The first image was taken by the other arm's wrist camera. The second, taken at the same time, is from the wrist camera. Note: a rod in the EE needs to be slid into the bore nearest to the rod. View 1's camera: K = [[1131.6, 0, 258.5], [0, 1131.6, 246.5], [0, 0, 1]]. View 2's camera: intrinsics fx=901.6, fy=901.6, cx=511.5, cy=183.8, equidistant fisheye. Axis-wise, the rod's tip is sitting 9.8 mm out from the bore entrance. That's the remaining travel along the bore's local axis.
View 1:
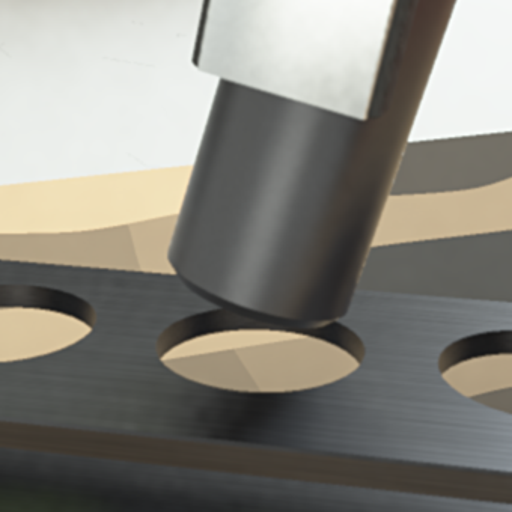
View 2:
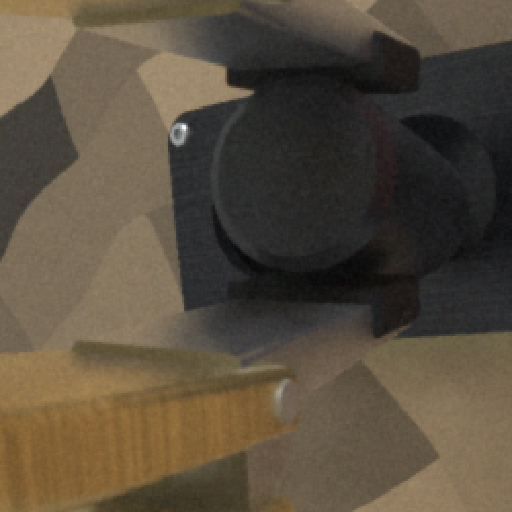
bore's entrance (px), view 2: (425, 189)
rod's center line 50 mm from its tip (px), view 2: (311, 176)
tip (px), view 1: (253, 292)
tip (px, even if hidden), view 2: (402, 212)
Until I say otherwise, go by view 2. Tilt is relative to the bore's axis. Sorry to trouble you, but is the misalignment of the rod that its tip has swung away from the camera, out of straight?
Yes
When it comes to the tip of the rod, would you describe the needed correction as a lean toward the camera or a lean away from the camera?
Toward
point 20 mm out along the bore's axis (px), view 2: (374, 190)
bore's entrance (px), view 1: (260, 345)
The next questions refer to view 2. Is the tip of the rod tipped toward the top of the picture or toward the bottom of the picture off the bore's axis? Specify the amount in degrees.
down, 7°
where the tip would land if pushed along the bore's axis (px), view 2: (425, 211)
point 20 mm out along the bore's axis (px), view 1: (263, 214)
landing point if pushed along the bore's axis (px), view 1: (252, 356)
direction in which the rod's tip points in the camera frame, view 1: [-0.30, 0.92, 0.26]
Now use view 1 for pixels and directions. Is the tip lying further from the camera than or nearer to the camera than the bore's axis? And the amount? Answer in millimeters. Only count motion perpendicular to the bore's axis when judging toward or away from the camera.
nearer, 4.1 mm
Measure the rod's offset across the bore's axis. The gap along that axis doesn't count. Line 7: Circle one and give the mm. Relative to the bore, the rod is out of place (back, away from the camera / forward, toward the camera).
Forward, toward the camera, 4.1 mm
